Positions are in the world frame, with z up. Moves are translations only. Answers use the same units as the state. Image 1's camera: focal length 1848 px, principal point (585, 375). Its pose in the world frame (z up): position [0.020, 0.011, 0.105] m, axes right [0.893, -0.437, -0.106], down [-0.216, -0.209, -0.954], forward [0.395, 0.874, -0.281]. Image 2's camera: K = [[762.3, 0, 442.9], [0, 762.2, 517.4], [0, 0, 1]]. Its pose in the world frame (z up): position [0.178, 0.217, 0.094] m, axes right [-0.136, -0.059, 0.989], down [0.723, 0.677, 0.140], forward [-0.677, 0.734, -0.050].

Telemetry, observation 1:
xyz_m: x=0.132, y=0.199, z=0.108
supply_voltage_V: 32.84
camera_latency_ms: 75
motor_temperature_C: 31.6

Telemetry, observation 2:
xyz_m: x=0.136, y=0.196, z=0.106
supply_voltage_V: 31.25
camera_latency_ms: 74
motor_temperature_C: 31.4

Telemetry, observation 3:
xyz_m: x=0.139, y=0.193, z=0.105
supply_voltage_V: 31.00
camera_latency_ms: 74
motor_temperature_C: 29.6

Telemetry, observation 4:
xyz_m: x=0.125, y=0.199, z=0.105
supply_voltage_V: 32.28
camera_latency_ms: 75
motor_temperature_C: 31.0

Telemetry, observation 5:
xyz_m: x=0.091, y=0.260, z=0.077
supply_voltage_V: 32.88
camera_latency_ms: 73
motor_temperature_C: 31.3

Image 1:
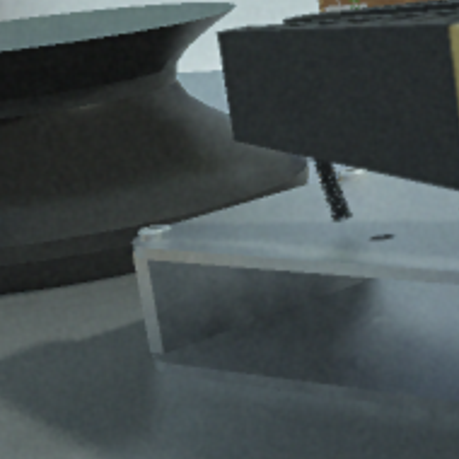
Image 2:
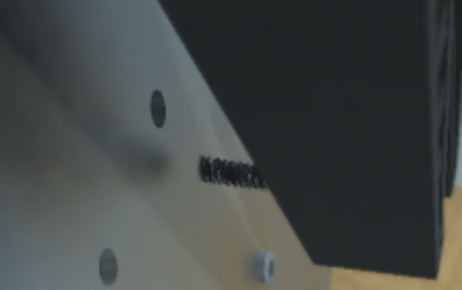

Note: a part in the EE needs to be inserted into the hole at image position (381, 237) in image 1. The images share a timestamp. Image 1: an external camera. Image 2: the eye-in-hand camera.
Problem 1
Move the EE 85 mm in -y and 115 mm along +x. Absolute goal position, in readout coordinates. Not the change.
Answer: x=0.206, y=0.175, z=0.077
